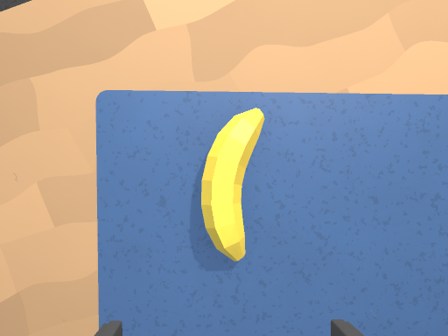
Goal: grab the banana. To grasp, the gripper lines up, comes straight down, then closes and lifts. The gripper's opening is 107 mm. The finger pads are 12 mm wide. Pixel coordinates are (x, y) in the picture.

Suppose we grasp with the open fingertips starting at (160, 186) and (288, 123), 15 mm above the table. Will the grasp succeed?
No
